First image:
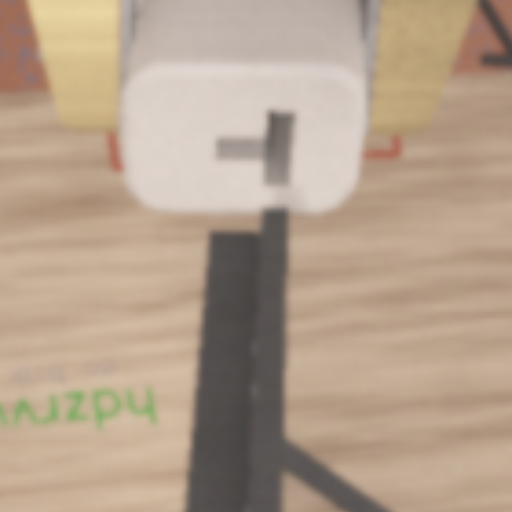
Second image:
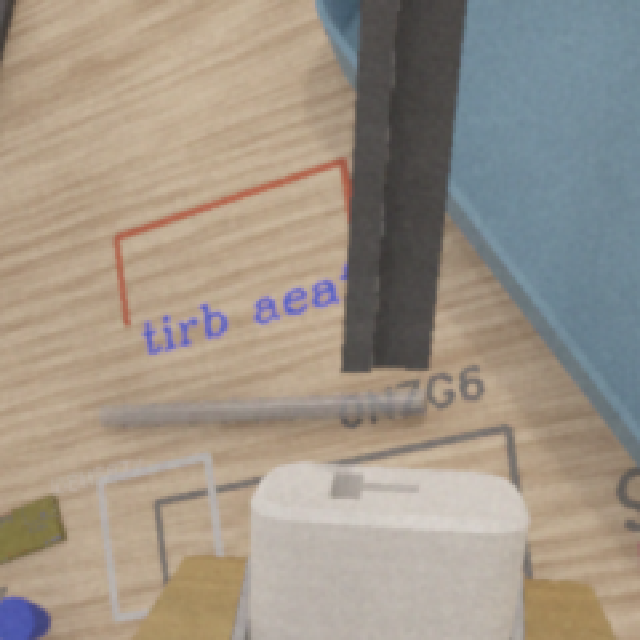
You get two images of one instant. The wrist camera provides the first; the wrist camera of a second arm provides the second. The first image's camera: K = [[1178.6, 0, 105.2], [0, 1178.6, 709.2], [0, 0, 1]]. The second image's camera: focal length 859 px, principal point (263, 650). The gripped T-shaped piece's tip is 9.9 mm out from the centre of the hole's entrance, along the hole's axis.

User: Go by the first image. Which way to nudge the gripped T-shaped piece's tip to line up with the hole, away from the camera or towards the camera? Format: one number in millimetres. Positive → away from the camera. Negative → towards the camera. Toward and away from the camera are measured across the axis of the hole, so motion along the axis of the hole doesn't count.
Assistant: -4.2
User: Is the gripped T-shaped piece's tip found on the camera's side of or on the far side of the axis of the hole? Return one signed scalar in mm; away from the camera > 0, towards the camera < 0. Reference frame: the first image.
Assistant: 4.2
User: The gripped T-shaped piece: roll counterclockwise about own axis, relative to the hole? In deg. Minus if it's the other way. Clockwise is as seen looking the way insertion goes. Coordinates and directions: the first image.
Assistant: 0
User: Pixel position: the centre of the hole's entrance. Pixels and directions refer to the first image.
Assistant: (253, 149)
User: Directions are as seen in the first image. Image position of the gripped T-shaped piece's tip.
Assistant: (247, 242)
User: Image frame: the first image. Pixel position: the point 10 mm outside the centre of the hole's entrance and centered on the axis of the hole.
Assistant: (250, 203)
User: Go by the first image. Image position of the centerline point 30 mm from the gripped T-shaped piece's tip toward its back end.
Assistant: (236, 443)
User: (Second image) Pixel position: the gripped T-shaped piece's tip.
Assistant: (386, 366)
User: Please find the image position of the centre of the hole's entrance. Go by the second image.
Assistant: (374, 487)
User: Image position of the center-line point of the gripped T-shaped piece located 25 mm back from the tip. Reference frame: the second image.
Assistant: (412, 28)
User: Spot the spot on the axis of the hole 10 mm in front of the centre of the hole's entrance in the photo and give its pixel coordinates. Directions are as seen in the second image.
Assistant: (383, 374)
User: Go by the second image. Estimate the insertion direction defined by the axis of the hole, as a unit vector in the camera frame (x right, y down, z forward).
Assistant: [-0.01, 0.88, 0.47]
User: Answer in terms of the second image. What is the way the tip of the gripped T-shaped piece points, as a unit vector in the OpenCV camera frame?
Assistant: [-0.01, 0.88, 0.47]
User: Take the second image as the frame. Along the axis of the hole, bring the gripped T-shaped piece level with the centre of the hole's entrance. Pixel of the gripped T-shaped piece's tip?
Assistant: (377, 474)
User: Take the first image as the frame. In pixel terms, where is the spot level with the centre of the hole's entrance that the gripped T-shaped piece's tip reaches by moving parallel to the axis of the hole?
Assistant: (250, 188)
